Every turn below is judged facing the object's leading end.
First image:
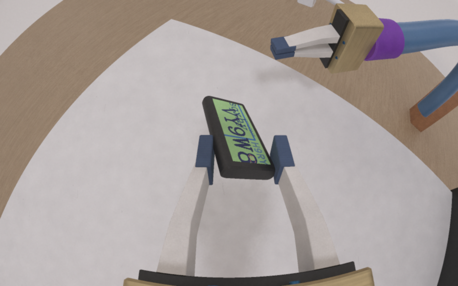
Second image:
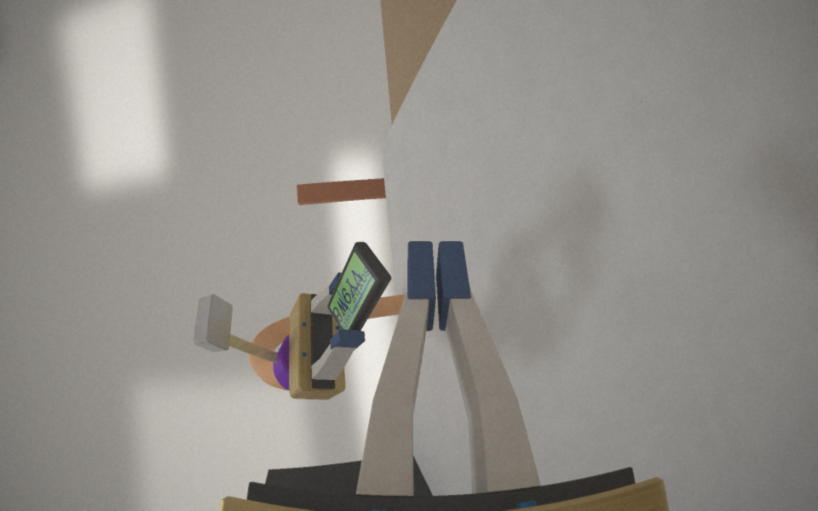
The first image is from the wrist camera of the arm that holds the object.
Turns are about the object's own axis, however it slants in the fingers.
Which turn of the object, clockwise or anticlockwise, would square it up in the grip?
clockwise
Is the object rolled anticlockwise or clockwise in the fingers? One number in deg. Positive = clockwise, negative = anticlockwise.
-25
